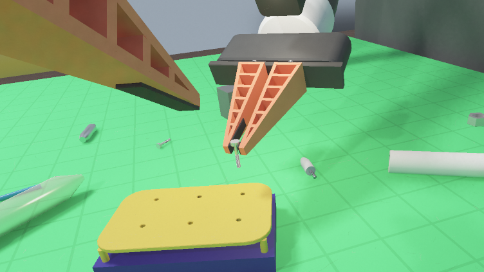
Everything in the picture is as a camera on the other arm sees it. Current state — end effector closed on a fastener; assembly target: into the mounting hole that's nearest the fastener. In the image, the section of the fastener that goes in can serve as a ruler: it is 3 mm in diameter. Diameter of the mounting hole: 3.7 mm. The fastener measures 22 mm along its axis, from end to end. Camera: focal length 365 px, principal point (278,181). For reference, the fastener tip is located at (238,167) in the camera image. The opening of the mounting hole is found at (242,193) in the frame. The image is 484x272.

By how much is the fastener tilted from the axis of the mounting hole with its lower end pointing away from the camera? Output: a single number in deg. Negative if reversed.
0

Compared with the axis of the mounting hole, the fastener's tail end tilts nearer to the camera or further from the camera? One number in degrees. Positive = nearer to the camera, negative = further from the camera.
0
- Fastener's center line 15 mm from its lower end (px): (236,149)
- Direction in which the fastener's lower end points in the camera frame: [0.08, 0.86, 0.51]
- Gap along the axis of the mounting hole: 24.1 mm
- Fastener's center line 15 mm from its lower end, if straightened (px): (236,149)
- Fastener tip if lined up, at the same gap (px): (238,167)
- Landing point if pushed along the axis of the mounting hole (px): (242,193)
